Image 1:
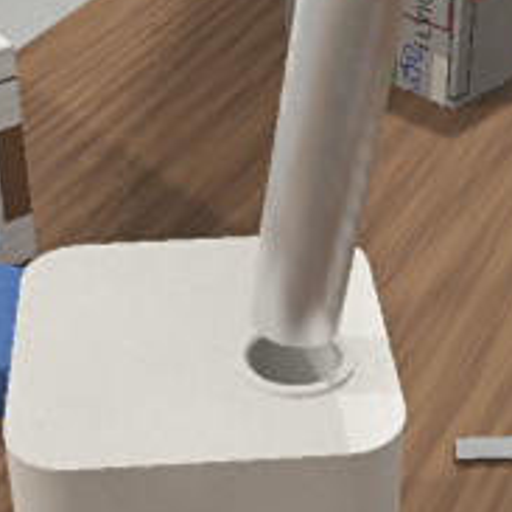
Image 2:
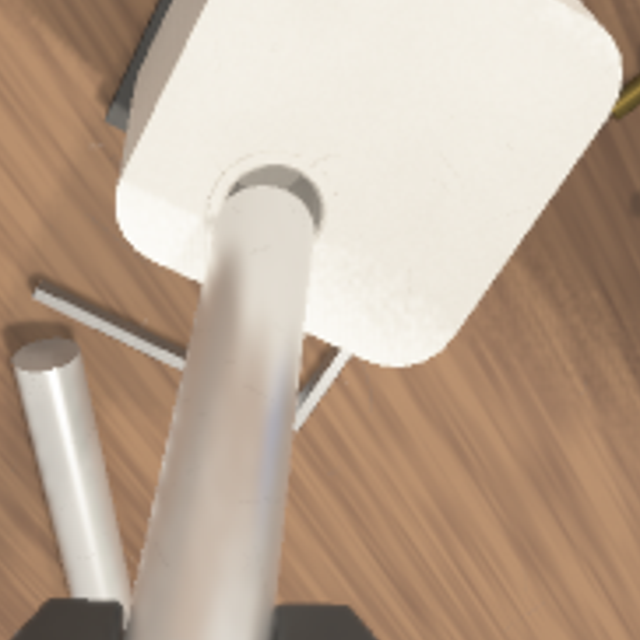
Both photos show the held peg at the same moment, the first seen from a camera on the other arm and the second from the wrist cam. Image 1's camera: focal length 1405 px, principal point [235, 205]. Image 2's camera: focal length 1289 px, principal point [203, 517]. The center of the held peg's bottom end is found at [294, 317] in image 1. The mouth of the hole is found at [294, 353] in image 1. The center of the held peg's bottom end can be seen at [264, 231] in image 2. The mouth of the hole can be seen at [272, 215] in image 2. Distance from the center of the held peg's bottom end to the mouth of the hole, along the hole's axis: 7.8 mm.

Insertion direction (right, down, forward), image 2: [0.01, -0.59, 0.81]

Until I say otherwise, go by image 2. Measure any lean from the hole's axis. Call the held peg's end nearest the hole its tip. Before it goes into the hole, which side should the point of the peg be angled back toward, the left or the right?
It should be angled back toward the left.

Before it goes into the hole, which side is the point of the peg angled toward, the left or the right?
It's angled toward the right.

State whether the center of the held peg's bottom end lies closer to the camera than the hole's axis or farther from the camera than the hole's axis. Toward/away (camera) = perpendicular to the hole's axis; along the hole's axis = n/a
Closer

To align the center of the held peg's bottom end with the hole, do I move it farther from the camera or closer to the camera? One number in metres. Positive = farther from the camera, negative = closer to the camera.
0.0011

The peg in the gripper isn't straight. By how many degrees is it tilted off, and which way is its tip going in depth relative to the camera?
5.2°, tip toward the camera
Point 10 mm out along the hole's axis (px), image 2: [274, 244]
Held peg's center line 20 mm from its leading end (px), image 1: [315, 200]

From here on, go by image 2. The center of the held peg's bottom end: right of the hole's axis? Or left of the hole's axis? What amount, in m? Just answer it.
0.0013 m left
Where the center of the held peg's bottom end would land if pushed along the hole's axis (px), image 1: [293, 360]
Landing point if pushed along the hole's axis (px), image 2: [263, 208]
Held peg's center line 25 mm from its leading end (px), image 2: [247, 333]
